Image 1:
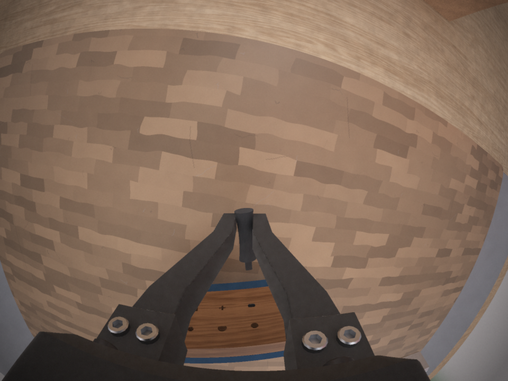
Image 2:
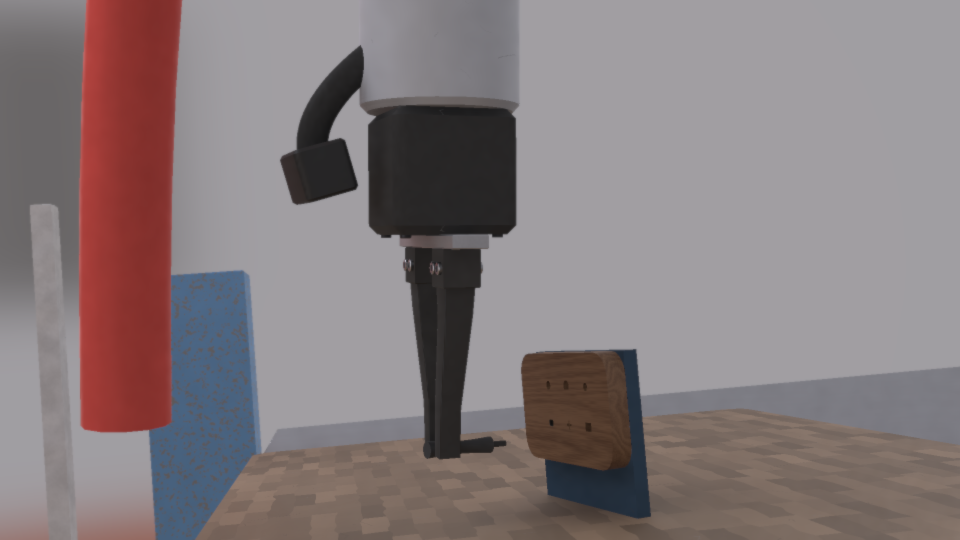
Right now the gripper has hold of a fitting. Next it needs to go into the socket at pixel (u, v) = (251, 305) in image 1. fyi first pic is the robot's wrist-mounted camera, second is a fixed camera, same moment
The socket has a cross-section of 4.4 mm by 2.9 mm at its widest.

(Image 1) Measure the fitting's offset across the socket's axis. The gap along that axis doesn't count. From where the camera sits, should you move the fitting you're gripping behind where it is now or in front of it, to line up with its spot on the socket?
In front

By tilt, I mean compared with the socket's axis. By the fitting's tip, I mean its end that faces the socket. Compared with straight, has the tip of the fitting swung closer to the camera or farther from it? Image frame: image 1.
farther
